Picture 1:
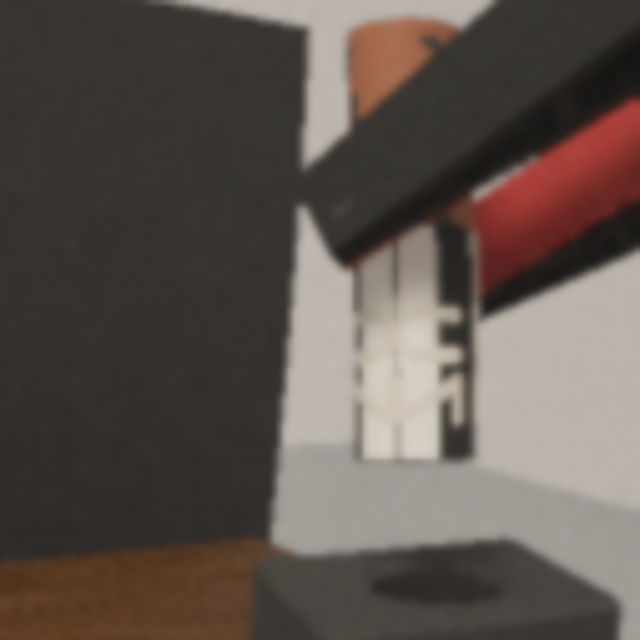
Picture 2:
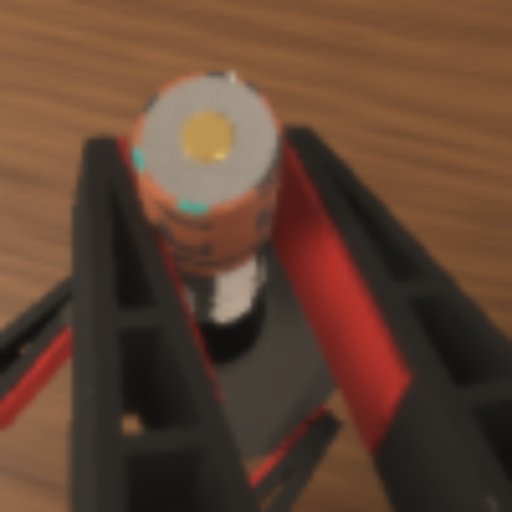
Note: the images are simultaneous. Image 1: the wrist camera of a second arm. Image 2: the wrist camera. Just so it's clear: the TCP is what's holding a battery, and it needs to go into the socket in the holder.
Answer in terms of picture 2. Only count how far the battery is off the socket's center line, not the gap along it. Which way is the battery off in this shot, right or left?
It's off to the right.
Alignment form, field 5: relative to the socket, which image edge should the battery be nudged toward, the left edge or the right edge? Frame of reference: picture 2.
Left edge
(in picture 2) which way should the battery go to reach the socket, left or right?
left
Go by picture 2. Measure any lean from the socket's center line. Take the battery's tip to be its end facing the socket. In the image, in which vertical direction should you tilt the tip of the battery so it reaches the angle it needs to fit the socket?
Up
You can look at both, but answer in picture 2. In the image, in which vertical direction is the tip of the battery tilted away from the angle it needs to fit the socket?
Down
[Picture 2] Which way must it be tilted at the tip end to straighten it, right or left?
right
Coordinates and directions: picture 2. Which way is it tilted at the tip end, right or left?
left
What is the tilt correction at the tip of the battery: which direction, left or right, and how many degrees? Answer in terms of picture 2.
Right, 9.2°
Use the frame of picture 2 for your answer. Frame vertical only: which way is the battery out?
Toward the top
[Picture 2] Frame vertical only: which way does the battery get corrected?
Toward the bottom
